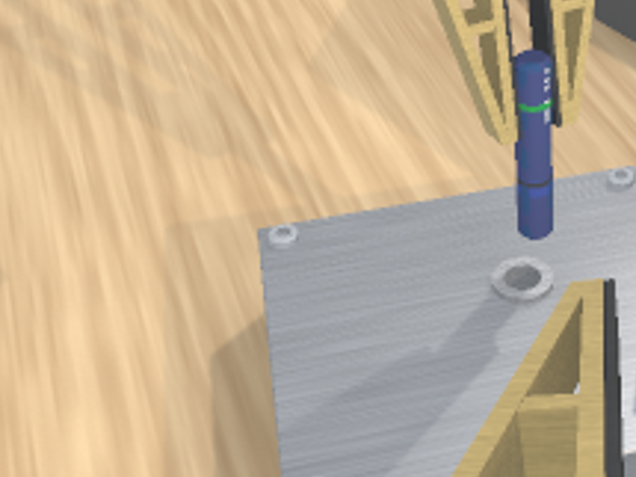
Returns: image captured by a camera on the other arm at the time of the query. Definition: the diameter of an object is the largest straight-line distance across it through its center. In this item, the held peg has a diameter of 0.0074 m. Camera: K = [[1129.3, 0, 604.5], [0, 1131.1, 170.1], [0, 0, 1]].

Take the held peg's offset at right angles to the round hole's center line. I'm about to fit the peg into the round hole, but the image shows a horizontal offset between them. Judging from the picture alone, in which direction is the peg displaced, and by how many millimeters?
Right, 3 mm.

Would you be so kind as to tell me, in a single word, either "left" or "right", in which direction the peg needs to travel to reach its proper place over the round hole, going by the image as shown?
left

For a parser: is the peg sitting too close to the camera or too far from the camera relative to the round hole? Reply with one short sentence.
It is too far from the camera.

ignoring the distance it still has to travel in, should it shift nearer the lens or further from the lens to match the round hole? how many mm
nearer the lens, 5 mm

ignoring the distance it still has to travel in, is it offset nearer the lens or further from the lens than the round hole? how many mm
further from the lens, 5 mm
